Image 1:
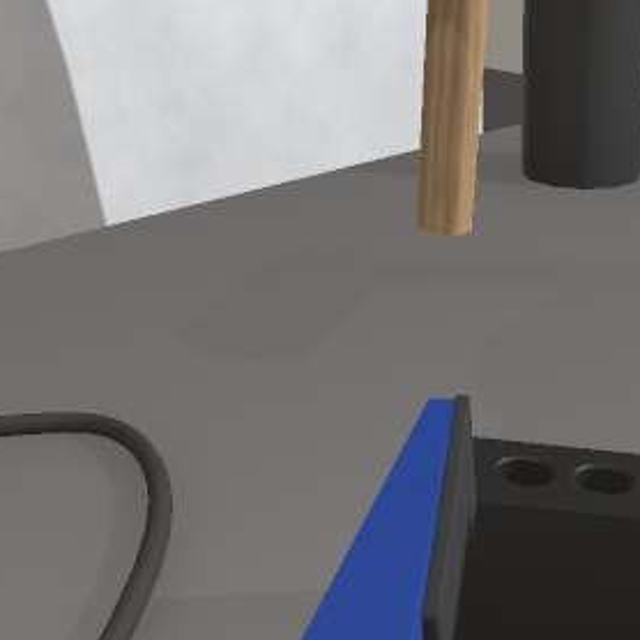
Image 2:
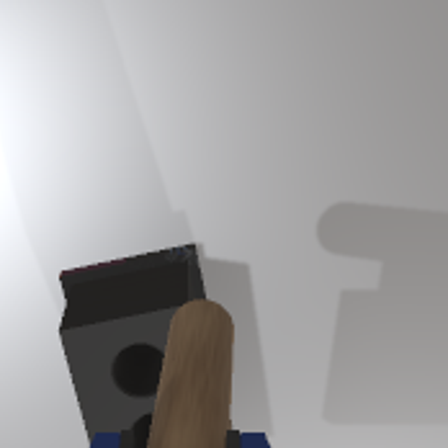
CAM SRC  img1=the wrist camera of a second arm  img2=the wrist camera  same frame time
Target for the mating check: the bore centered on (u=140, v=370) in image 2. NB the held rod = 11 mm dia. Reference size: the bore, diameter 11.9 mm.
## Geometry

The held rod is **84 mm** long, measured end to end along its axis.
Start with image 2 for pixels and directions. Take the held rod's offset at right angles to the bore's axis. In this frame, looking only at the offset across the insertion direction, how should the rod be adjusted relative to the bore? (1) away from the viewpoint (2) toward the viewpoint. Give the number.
1
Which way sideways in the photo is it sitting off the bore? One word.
right
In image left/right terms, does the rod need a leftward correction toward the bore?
Yes
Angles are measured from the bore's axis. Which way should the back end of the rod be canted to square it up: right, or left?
It should be canted right.
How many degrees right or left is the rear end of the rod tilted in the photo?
3° left.
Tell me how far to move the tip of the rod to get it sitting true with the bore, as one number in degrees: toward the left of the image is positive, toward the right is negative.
3°
